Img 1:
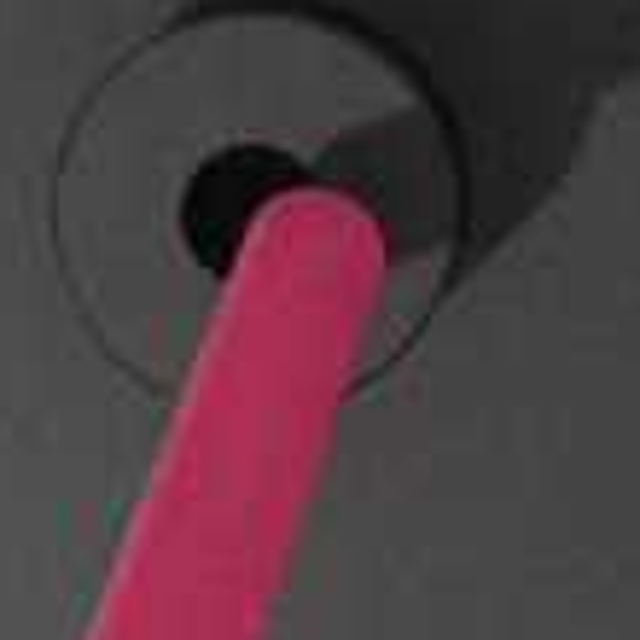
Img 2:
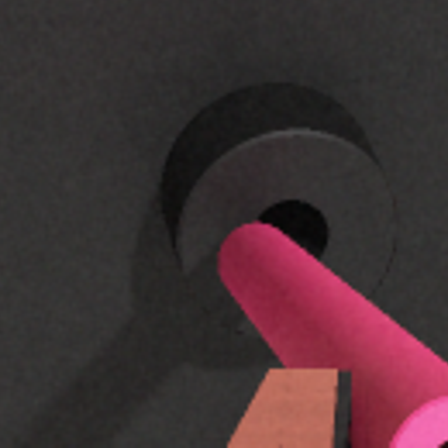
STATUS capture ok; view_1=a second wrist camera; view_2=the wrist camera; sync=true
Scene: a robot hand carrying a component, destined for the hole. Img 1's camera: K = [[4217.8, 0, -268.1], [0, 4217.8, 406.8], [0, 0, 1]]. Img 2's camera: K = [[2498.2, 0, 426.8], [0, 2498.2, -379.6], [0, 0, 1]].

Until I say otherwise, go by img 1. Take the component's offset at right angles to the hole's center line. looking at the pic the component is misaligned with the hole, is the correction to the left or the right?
to the left
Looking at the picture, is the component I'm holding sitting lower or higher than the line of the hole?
lower
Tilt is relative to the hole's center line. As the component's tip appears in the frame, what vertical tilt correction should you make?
Tip tilted down
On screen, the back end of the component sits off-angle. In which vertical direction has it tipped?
Down
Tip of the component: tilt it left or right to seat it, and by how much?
Left by 5°
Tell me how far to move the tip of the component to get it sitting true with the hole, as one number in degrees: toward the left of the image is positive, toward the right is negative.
5°
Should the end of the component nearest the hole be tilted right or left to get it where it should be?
left
